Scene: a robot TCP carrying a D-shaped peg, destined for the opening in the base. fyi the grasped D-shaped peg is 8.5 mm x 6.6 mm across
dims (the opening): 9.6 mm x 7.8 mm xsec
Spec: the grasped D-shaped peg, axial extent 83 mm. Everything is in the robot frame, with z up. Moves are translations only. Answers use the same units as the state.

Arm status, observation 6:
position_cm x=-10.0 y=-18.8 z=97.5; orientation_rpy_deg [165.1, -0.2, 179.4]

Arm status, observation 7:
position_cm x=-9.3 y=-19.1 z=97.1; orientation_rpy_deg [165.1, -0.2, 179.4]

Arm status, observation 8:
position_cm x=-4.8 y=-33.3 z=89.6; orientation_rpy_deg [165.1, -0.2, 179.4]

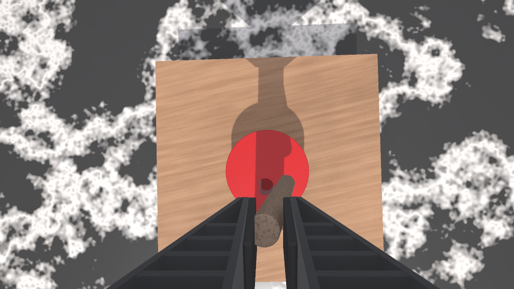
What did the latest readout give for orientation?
[165.1, -0.2, 179.4]
